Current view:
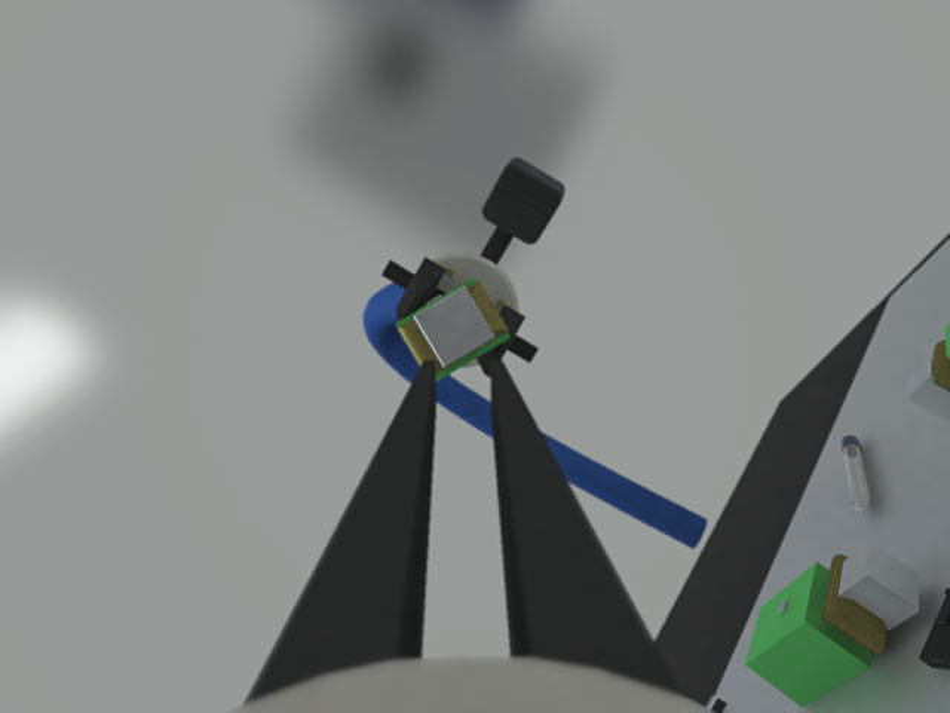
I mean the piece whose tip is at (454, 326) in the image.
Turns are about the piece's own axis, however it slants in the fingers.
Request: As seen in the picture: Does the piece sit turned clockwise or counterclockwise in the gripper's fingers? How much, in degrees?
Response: 28.8 degrees clockwise

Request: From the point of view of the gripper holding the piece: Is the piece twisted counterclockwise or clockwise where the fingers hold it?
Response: counterclockwise

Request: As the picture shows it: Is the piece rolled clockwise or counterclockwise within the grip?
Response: clockwise
